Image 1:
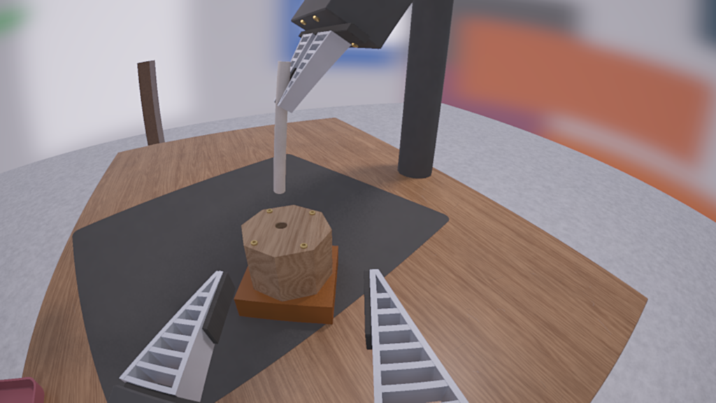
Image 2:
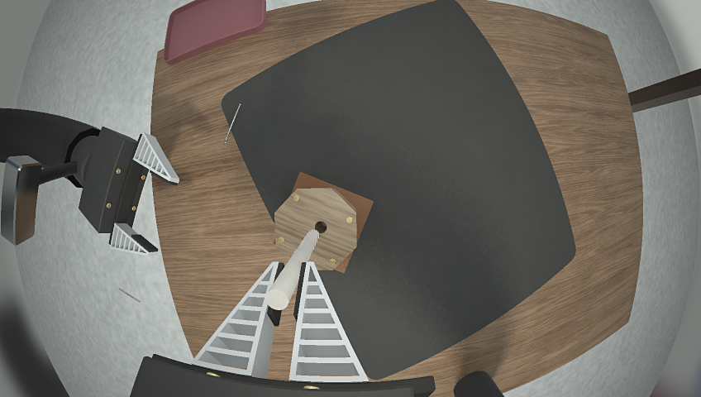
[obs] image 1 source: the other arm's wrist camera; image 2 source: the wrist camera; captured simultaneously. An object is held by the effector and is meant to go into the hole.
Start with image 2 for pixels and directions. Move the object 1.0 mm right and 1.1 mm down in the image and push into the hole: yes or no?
No. That move goes the wrong way. Tilt the object's tail end 5 degrees up in the image, pivoting on its leading end. Move the object 1.0 mm right and 1.1 mm up in the image. Then push it straight in.
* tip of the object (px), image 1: [279, 191]
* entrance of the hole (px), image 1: [281, 225]
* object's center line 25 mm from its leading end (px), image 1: [279, 162]
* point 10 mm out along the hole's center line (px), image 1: [280, 215]
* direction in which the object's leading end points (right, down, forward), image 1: [-0.11, 0.90, 0.42]
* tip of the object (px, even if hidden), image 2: [313, 234]
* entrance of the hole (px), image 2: [320, 227]
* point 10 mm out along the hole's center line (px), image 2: [319, 229]
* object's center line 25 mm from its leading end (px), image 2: [308, 244]
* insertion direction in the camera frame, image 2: [0.02, -0.03, 1.00]
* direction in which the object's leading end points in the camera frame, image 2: [0.01, -0.11, 0.99]
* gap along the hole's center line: 32.7 mm
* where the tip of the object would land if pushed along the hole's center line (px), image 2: [319, 228]
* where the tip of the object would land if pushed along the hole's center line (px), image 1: [282, 225]
